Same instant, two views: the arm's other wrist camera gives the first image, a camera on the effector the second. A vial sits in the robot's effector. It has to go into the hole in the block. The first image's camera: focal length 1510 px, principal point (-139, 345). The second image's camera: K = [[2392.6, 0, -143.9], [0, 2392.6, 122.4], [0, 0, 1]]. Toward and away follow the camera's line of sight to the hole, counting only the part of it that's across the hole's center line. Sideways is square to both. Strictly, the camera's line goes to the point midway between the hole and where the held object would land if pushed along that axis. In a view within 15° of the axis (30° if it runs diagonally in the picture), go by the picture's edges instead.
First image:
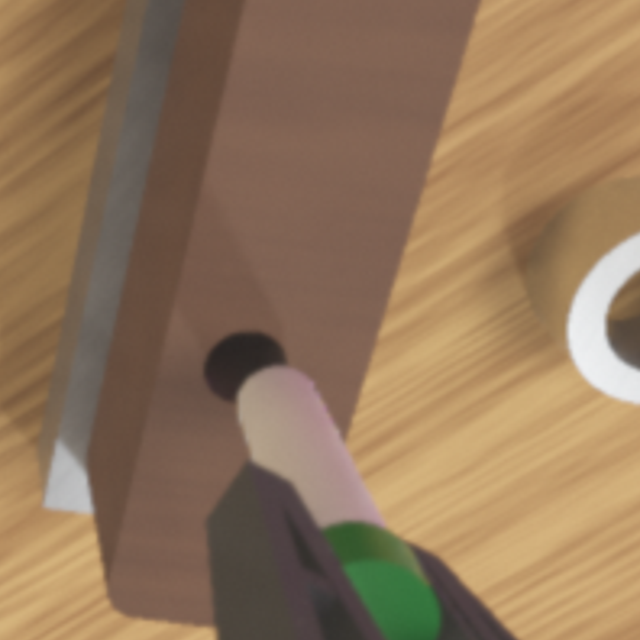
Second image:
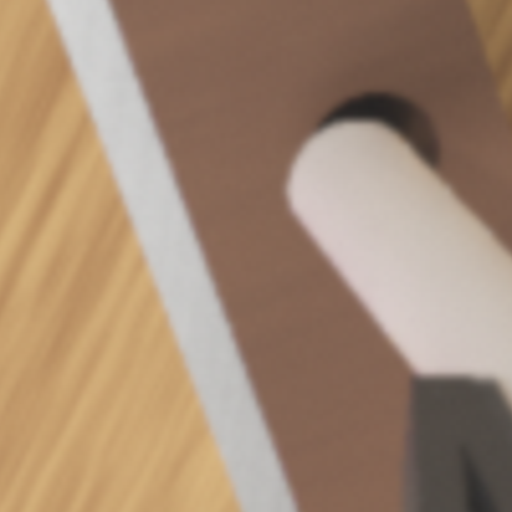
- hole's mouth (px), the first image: (245, 367)
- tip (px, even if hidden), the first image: (276, 402)
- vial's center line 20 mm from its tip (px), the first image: (303, 465)
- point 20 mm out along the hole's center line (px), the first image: (278, 451)
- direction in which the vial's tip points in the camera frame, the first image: [0.12, -0.30, 0.95]
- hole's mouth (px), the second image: (374, 155)
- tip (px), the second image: (347, 176)
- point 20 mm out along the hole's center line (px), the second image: (433, 235)
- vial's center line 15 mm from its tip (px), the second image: (417, 258)
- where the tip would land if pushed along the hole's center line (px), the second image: (333, 154)
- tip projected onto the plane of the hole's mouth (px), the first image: (267, 379)
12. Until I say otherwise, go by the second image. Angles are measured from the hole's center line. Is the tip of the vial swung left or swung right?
It's swung left.
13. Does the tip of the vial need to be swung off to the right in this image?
Yes.
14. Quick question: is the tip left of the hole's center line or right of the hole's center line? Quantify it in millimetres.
left, 3 mm
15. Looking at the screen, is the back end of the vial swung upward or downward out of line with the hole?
downward
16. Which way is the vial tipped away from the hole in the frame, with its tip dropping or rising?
rising
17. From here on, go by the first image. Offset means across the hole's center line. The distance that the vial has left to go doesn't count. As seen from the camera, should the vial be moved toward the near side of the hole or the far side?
near
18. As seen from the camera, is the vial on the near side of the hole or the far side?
far
